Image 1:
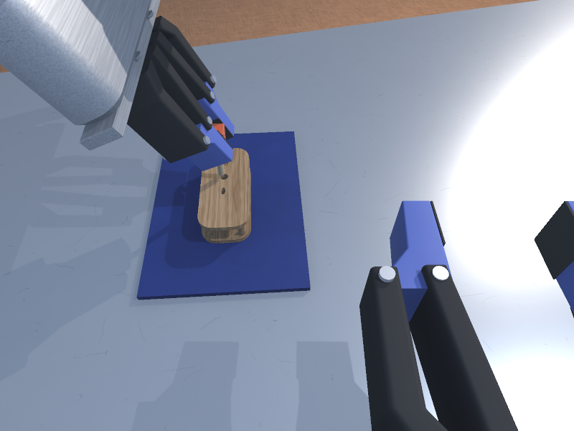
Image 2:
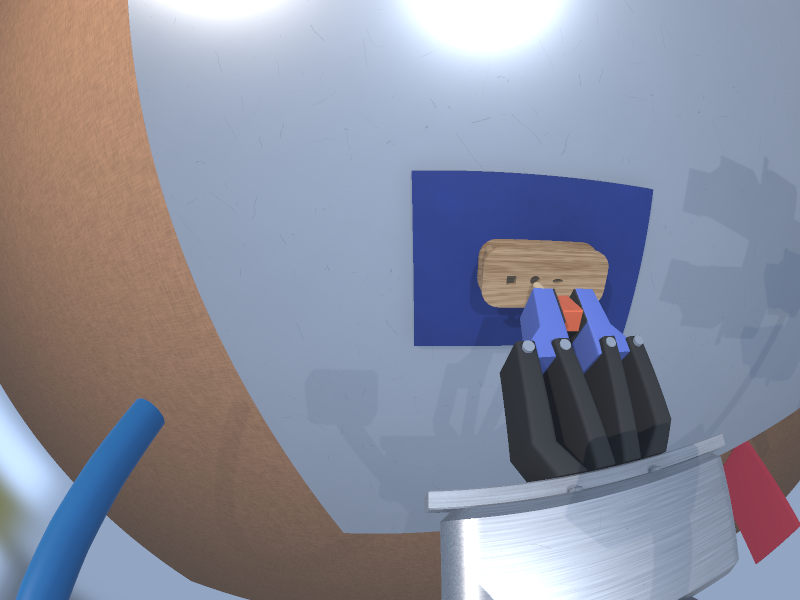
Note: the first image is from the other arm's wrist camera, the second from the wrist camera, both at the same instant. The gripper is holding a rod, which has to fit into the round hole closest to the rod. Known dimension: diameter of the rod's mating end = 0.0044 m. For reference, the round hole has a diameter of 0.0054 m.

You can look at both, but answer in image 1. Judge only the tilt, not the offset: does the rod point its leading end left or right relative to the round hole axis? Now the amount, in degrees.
left, 2 degrees
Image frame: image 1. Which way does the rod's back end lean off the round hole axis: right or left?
right
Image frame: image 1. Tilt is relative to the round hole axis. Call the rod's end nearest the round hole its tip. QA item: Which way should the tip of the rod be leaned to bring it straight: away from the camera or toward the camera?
The tip should be leaned 4° toward the camera.
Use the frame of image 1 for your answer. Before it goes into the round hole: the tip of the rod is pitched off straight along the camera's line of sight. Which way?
Away from the lens
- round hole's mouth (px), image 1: [223, 176]
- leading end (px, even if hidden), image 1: [221, 173]
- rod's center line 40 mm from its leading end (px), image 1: [215, 131]
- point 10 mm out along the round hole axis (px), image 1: [222, 166]
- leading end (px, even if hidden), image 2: [536, 285]
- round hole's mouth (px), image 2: [535, 280]
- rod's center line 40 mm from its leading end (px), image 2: [569, 319]
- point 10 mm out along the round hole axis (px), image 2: [540, 288]
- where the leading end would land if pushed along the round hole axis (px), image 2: [534, 283]
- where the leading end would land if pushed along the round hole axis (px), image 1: [221, 176]
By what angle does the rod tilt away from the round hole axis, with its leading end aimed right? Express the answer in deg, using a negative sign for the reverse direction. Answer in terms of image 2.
-4
